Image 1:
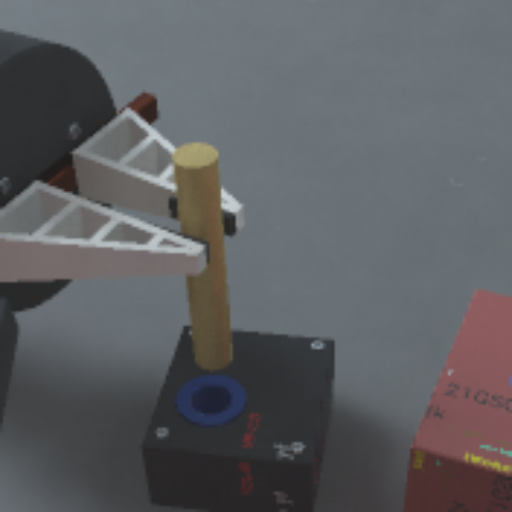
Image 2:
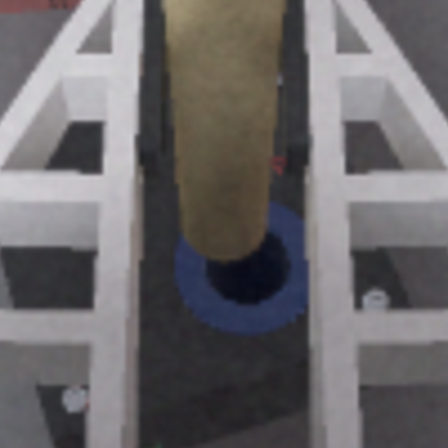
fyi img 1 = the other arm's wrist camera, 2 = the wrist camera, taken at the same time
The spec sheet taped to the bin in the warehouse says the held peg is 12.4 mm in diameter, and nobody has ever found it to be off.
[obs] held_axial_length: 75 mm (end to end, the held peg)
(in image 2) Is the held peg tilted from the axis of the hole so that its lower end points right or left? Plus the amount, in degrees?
1 degree left
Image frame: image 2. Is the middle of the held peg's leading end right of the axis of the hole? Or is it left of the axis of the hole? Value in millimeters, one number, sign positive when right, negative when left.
-3.5
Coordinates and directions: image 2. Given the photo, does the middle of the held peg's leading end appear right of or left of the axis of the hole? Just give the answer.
Left
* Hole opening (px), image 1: [211, 398]
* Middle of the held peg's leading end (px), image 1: [213, 356]
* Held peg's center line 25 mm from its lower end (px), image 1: [208, 297]
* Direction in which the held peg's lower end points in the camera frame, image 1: [0.01, 0.72, 0.69]
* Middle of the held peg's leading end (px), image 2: [224, 221]
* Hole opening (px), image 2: [247, 263]
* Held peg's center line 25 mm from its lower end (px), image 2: [224, 140]
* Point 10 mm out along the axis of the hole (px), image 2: [248, 238]
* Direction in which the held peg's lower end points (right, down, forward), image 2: [0.00, 0.54, 0.84]
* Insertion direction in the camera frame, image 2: [0.01, 0.54, 0.84]
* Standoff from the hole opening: 16.2 mm
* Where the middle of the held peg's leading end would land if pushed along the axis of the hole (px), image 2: [225, 263]
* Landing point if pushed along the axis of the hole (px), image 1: [216, 392]
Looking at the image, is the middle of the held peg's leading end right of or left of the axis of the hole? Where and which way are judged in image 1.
Right
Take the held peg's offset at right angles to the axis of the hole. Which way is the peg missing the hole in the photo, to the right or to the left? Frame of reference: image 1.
It's missing it to the right.
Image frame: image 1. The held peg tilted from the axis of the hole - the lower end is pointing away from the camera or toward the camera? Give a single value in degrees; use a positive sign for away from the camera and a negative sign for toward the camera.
+1
